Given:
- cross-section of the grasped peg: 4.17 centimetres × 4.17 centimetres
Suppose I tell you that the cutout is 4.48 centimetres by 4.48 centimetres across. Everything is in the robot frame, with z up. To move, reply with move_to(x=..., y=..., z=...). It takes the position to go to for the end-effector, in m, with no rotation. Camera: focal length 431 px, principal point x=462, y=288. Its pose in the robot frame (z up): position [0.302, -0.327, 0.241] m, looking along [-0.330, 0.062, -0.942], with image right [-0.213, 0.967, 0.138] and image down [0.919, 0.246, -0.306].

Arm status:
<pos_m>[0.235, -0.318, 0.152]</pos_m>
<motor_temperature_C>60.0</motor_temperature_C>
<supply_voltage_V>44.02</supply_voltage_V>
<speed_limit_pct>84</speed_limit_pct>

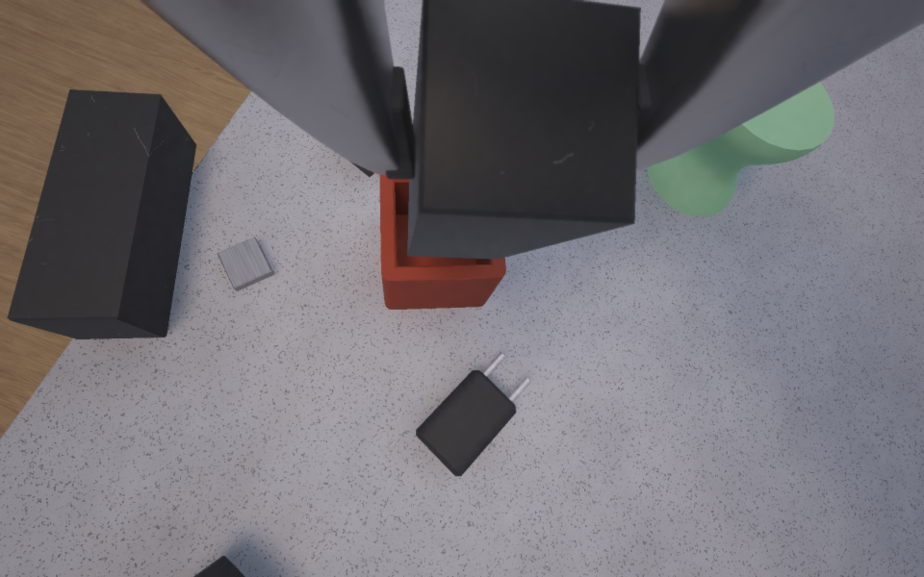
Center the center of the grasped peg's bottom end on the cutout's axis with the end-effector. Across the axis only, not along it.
move_to(x=0.234, y=-0.323, z=0.152)
